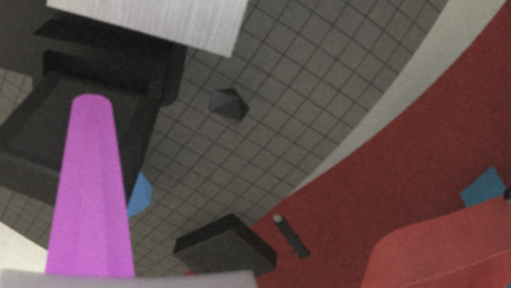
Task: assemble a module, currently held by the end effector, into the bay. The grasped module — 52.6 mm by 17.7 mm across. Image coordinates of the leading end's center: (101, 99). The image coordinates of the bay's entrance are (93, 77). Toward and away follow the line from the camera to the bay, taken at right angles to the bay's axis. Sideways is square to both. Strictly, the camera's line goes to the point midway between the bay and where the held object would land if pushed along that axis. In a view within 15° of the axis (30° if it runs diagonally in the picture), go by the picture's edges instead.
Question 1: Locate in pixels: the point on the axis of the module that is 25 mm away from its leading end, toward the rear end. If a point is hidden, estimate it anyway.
(82, 131)
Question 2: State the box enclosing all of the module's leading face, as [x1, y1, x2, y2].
[50, 71, 158, 126]
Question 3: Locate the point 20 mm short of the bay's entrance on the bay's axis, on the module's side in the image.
(78, 98)
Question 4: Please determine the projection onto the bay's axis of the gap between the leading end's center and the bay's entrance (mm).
16
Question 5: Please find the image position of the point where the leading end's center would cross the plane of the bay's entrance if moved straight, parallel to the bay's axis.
(111, 82)
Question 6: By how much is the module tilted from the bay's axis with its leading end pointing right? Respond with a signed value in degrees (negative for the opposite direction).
-1
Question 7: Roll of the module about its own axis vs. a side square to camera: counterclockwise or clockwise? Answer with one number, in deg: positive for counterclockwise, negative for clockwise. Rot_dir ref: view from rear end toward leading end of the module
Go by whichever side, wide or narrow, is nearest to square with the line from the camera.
+18
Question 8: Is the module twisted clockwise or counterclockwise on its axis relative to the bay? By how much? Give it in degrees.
2 deg clockwise
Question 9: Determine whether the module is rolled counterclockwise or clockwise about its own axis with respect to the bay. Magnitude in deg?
2 deg clockwise
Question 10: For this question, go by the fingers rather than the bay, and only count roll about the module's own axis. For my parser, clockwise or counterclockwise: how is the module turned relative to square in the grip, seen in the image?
clockwise
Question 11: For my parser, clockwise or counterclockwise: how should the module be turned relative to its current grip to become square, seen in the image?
counterclockwise
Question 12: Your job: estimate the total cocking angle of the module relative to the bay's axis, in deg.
2
